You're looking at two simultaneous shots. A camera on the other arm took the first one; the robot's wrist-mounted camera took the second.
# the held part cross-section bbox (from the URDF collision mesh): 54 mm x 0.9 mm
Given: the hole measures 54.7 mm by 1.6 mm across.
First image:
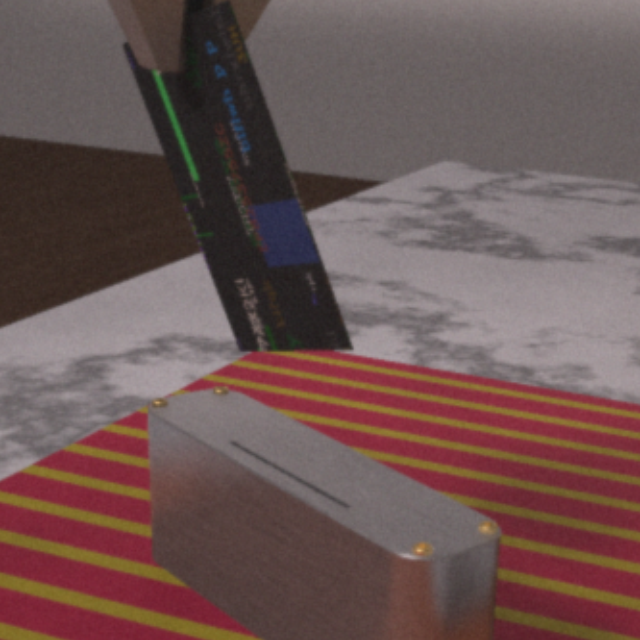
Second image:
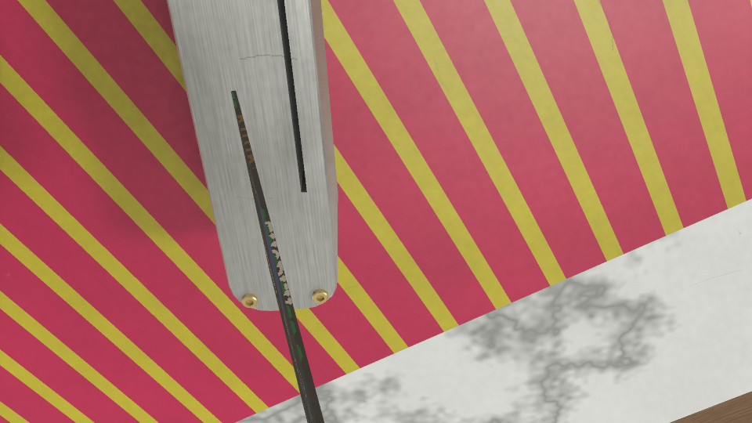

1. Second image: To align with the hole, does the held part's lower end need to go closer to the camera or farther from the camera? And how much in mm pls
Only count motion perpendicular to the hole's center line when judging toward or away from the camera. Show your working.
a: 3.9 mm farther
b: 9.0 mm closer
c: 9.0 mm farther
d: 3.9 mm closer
The second image: leading end at [254, 191], hole at [292, 97]
The first image: leading end at [293, 350], hole at [286, 472]
Let g be the gap along the axis, d the offset away from the second image's camera, and s the offset to the right in the second image
s ≈ -4.8 mm
In the second image it looks 20.6 mm out along the axis: 0.41 g + 0.91 d + 0.03 s = 20.6
In the first image it looks 32.0 mm out along the axis: 0.92 g + 0.36 d - 0.13 s = 32.0
Solving: g = 30.6 mm, d = 9.0 mm
Answer: b

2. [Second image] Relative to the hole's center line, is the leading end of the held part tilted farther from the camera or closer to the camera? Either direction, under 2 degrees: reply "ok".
Closer

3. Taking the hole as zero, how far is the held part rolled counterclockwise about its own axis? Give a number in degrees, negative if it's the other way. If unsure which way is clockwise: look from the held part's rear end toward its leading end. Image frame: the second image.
0

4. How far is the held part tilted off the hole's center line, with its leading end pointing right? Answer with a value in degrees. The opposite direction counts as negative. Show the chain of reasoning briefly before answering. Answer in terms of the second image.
Leading end at [254, 191]
50 mm back along its center line: [309, 405]
If it were straight, that would be at [218, 370]
The difference has a component of 98.1 px right
At about 6.44 px/mm, that's 98.1 / 6.44 = 15.2 mm
Its rear end leans asin(15.2 / 50) = 18° that way, so its leading end points left
Answer: -18
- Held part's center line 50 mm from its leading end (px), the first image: [225, 166]
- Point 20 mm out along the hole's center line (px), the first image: [286, 401]
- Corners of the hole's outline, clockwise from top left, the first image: [228, 442], [233, 441], [350, 506], [344, 507]
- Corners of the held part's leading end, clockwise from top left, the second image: [231, 96], [236, 95], [271, 262], [267, 263]
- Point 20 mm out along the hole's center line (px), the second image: [287, 135]
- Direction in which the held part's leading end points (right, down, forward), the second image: [-0.30, -0.72, 0.62]
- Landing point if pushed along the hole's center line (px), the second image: [267, 126]
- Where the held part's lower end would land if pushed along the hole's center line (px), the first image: [292, 458]

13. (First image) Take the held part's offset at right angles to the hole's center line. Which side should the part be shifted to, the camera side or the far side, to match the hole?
The camera side, 10.1 mm.
